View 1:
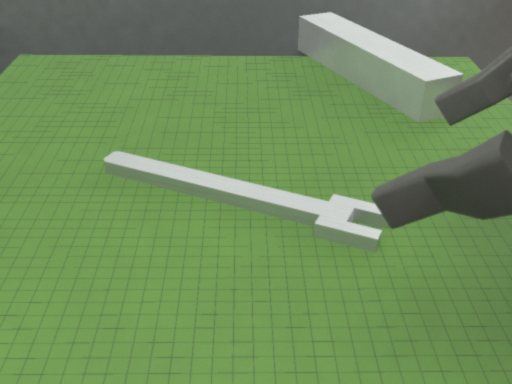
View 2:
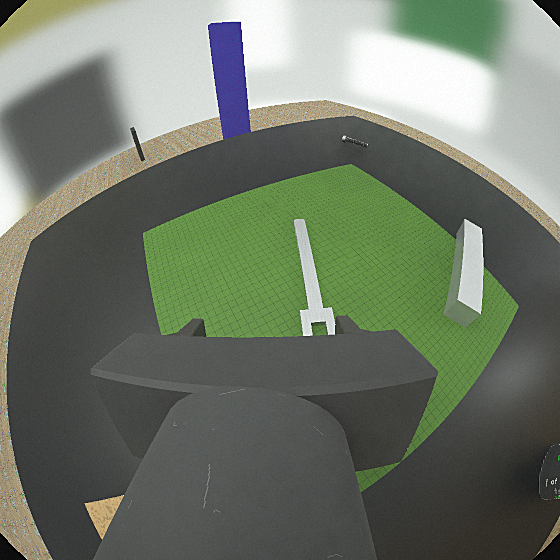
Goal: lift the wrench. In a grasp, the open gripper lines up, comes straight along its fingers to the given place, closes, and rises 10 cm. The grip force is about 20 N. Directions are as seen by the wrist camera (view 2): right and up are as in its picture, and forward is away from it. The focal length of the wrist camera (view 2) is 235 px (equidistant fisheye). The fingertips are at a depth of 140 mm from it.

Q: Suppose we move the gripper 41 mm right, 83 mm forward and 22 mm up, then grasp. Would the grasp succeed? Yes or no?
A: No
